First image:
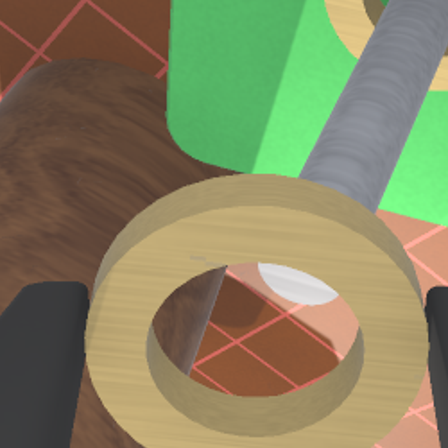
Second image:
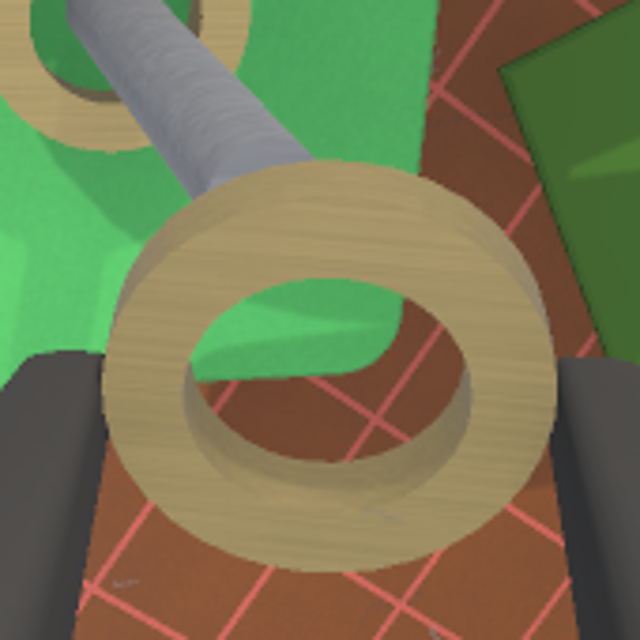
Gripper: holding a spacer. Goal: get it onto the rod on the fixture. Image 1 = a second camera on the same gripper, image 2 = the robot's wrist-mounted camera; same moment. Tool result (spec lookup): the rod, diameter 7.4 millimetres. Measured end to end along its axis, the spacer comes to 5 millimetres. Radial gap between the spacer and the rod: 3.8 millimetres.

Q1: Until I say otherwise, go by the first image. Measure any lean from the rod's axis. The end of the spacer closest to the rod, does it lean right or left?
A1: It leans left.
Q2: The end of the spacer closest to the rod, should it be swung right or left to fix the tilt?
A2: It should be swung right.
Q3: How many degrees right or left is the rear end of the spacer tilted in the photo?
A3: 14.4° right.
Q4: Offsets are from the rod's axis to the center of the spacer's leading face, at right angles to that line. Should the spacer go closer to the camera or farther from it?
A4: Farther
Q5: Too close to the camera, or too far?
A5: Too close.
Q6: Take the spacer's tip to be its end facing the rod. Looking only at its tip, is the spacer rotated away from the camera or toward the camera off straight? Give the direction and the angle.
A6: Away from the camera, 13.5°
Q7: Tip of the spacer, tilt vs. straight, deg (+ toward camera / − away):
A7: -13.5°
